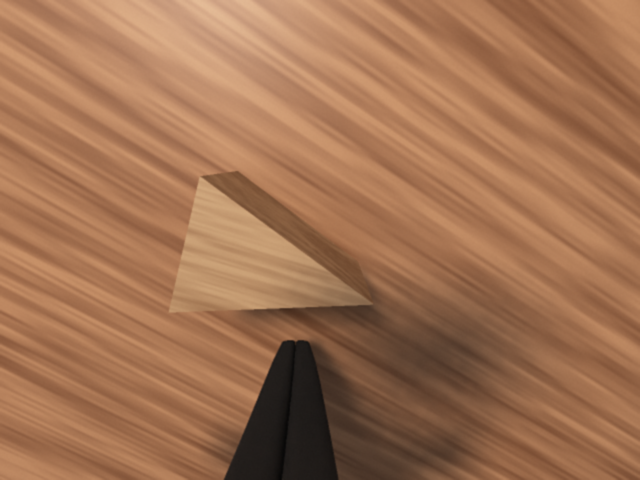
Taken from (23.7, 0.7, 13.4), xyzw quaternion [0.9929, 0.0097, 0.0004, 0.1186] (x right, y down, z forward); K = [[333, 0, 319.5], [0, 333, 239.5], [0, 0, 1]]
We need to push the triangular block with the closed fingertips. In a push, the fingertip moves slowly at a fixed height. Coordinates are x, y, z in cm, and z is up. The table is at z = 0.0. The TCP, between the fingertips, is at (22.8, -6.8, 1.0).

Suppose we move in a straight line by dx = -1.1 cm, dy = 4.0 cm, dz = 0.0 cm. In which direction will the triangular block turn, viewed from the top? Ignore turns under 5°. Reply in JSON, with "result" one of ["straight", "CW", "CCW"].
{"result": "straight"}
